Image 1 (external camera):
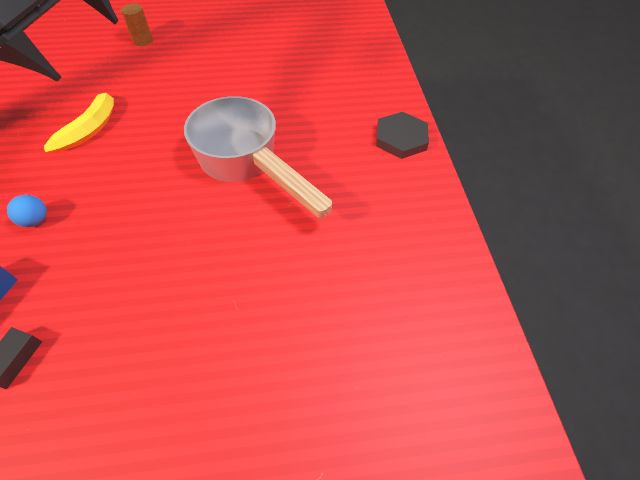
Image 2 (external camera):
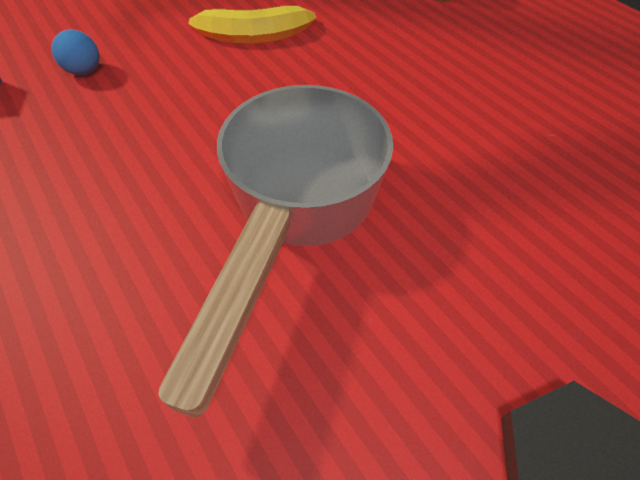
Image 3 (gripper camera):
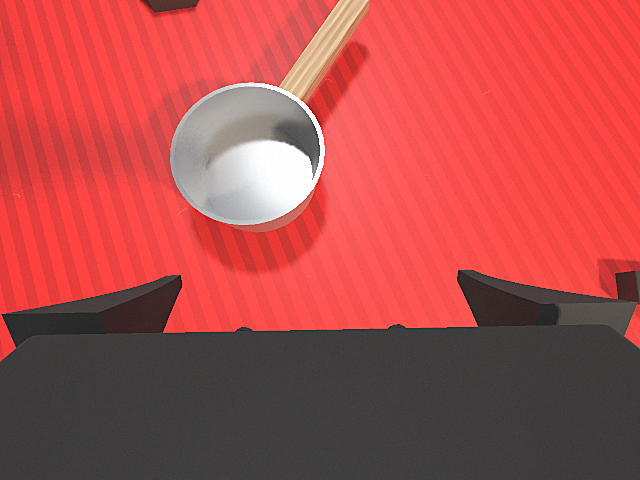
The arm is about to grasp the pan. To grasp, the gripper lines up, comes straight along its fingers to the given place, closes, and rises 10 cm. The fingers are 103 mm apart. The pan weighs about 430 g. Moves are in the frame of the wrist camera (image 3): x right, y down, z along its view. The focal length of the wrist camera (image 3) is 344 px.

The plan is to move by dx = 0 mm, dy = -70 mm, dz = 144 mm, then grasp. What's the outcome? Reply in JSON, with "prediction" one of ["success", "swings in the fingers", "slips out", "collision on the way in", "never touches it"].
{"prediction": "swings in the fingers"}

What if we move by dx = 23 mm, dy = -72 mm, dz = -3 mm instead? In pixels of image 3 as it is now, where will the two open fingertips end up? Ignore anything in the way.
(240, 82) and (522, 77)

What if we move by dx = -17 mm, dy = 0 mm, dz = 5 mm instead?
(143, 278) and (408, 273)

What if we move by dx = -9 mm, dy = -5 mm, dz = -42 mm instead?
(79, 280) and (487, 272)

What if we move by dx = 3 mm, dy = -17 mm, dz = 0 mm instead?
(188, 233) and (464, 228)

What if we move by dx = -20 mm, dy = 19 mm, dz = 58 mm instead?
(188, 302) and (378, 298)

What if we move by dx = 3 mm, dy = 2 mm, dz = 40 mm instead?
(221, 274) and (430, 271)

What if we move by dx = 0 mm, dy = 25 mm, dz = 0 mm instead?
(181, 348) and (457, 342)

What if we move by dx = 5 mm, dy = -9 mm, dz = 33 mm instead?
(221, 253) and (440, 249)
